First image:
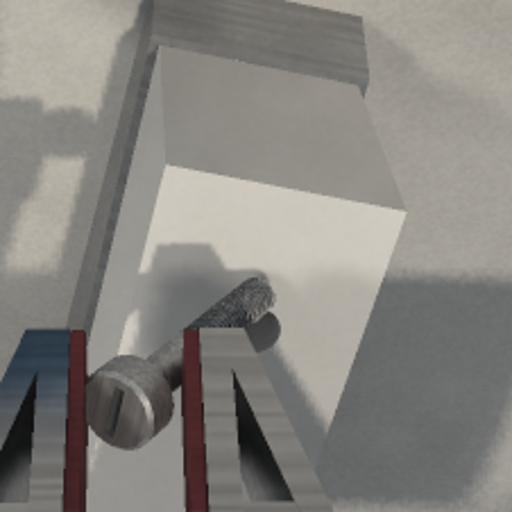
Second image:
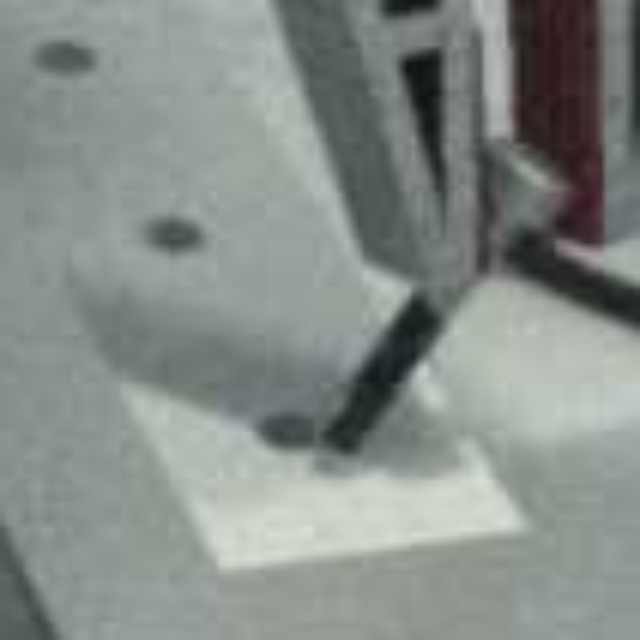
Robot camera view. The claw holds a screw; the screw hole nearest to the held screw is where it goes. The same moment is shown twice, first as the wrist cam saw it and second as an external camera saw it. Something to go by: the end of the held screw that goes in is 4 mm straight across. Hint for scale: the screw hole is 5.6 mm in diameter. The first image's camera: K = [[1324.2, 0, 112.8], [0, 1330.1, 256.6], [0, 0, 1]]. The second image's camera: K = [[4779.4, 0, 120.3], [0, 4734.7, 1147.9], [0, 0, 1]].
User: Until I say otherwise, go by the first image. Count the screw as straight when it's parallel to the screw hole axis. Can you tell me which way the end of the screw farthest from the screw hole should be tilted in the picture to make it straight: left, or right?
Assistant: Right

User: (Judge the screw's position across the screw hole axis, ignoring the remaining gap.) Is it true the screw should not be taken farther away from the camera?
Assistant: No

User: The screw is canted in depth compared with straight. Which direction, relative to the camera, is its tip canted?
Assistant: Away from the camera

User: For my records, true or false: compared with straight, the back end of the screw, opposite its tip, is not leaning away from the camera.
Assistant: True

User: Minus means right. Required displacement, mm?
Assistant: 1.0 mm

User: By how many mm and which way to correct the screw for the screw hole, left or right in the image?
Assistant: 1.0 mm left
